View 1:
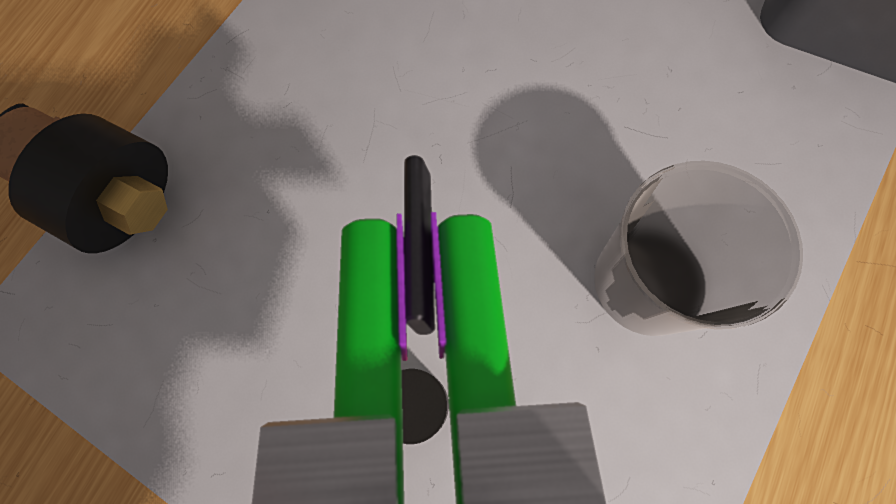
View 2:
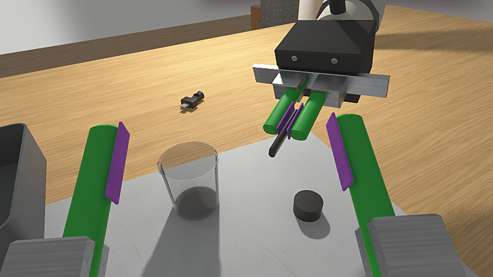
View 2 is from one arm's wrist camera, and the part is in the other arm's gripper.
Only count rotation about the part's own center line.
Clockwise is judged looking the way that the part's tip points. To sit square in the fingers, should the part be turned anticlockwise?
No

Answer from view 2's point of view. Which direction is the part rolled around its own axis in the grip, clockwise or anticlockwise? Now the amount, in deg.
Clockwise, 17°

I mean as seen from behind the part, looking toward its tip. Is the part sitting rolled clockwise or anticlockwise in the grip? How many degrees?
Anticlockwise, 17°

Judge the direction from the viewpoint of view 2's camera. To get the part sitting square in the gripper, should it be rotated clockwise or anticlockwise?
Anticlockwise
